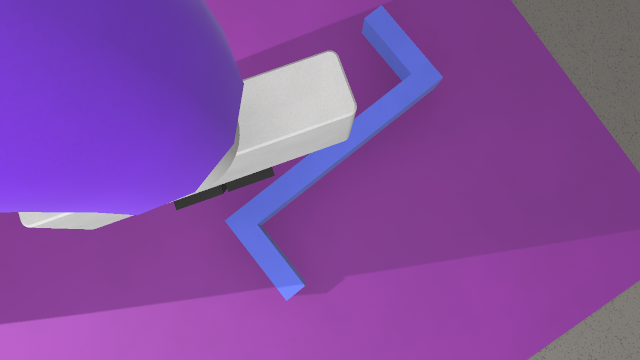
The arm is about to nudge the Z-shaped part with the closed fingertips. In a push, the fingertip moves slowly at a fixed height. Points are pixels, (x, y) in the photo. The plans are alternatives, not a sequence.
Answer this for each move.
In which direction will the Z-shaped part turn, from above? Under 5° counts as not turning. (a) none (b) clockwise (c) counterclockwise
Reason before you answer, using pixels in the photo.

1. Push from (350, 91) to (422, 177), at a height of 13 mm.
Center of mass: (335, 151)
Looking along the push, its line passes 32 mm left of the center of mass.
Pushing on the left turns it clockwise.
Answer: b

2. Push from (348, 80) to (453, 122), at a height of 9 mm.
Center of mass: (335, 151)
Looking along the push, its line passes 48 mm left of the center of mass.
Pushing on the left turns it clockwise.
Answer: b

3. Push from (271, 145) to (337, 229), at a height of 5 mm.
Center of mass: (335, 151)
Looking along the push, its line passes 30 mm right of the center of mass.
Pushing on the right turns it counterclockwise.
Answer: c
